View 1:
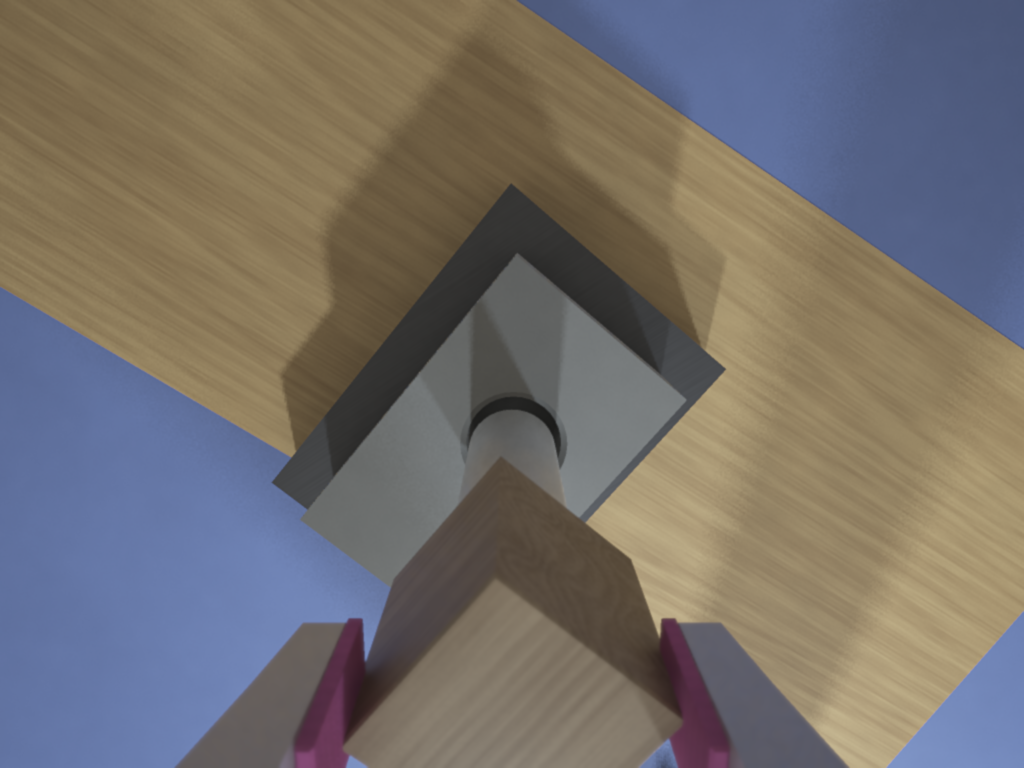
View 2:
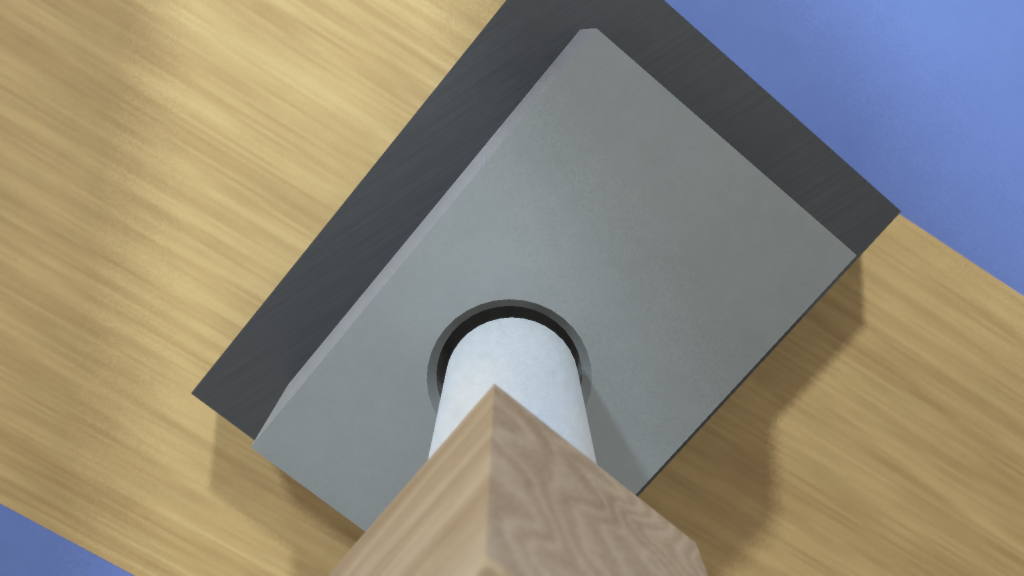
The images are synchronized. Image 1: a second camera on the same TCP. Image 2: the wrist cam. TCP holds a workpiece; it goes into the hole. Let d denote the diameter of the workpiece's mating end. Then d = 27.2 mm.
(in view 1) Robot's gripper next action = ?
It's lined up and straight, so slide it straight in.
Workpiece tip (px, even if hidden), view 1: (512, 449)
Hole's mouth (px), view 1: (513, 444)
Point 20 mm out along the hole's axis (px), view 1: (512, 464)
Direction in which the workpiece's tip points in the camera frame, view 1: [0.00, -0.22, 0.98]
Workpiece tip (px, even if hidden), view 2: (511, 379)
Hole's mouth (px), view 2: (509, 379)
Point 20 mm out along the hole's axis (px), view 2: (510, 412)
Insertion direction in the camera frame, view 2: [-0.01, -0.23, 0.97]
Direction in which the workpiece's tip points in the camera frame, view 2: [0.00, -0.22, 0.98]
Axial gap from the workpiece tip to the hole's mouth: 2.6 mm
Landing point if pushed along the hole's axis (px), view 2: (511, 375)
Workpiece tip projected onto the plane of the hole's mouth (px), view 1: (512, 447)

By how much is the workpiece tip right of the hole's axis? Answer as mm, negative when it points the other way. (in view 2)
+0.5

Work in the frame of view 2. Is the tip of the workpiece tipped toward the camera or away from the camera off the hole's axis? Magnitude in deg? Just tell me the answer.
Away, 0.8°
